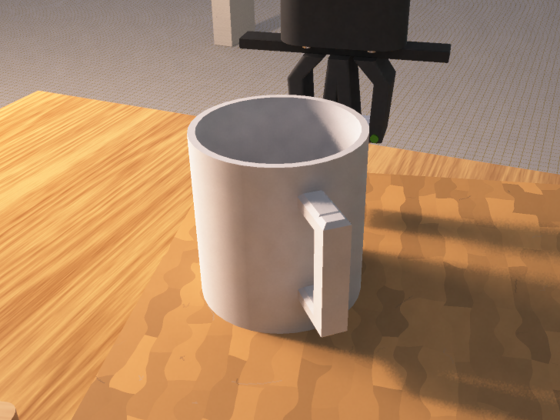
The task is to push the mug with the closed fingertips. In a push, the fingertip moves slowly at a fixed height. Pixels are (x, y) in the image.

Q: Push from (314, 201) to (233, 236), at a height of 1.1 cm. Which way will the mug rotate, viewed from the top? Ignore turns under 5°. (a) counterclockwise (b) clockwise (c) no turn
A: a
